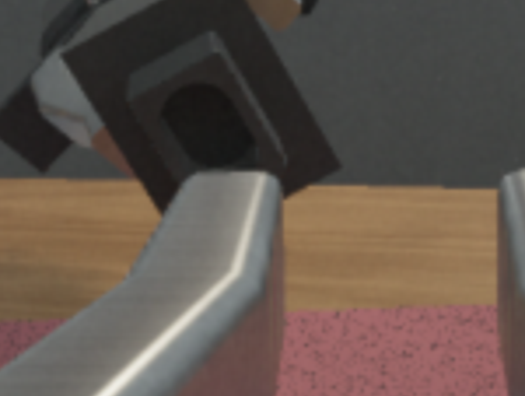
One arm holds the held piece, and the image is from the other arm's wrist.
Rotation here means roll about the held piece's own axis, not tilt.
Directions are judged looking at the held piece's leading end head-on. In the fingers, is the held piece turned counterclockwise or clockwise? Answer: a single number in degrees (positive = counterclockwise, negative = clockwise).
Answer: -18

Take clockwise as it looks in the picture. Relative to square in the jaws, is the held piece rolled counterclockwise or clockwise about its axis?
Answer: clockwise

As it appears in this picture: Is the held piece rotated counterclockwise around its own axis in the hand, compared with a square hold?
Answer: no
